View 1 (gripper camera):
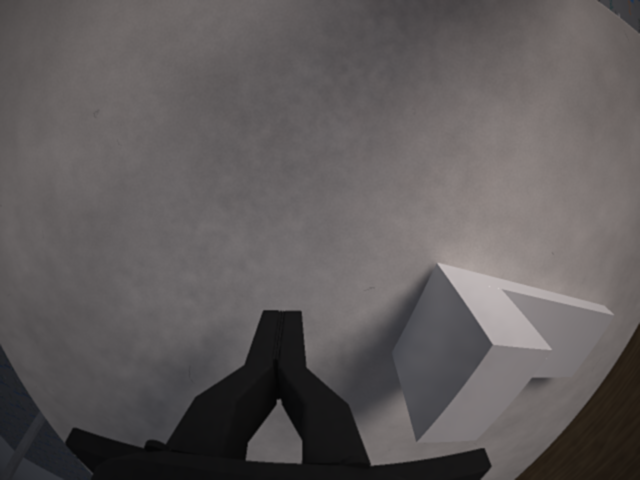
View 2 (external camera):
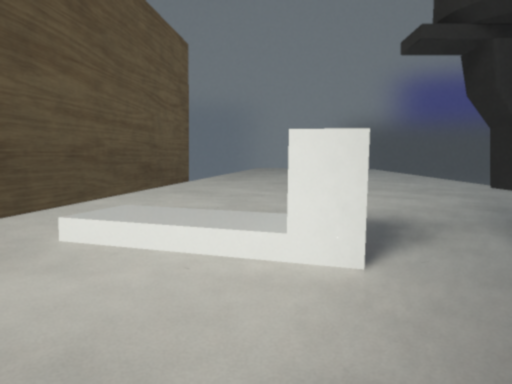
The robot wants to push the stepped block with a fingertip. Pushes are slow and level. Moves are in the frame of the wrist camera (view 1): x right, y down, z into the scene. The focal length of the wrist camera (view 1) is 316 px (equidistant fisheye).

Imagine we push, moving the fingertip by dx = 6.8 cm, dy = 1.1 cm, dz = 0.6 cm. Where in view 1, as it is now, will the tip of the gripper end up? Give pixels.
(457, 347)

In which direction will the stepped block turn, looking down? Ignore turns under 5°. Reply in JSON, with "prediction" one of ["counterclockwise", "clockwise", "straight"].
{"prediction": "straight"}
